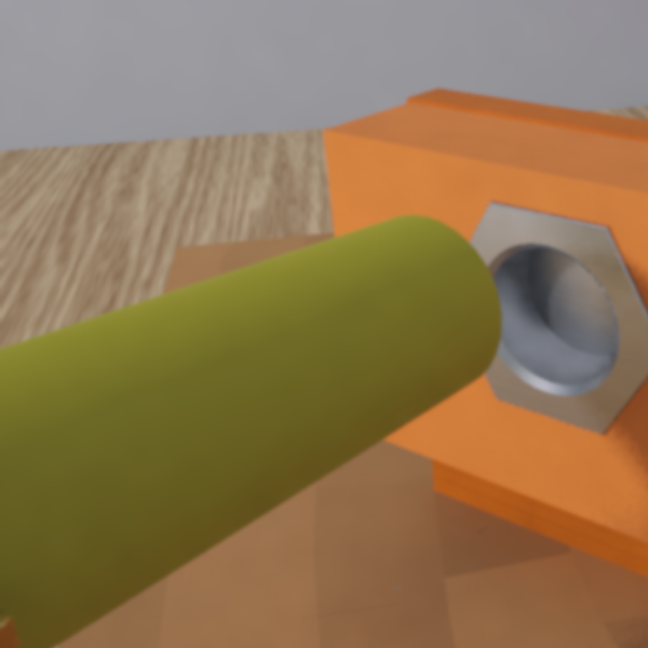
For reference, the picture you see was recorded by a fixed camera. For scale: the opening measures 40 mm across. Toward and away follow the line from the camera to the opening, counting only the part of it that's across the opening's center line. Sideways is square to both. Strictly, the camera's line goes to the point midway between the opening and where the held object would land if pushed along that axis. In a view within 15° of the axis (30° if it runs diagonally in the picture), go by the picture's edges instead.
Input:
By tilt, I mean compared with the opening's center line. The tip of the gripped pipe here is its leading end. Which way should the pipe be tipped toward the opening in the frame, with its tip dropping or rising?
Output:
rising
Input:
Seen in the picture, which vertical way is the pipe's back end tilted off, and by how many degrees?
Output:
Up, 3°
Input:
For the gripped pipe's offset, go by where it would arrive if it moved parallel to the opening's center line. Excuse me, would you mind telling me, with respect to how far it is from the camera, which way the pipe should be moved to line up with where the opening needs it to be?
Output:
Farther from the camera
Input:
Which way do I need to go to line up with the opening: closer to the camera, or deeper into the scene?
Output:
Deeper into the scene.
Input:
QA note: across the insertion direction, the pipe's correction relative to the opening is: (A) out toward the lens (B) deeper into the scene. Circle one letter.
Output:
B
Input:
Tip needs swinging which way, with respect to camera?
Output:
Toward the camera.
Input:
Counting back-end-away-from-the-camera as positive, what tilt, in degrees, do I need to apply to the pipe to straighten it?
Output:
5 degrees
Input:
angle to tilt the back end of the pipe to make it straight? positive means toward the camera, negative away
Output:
-5°
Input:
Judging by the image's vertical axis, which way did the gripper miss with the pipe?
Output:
Up
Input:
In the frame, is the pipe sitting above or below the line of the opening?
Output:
Above
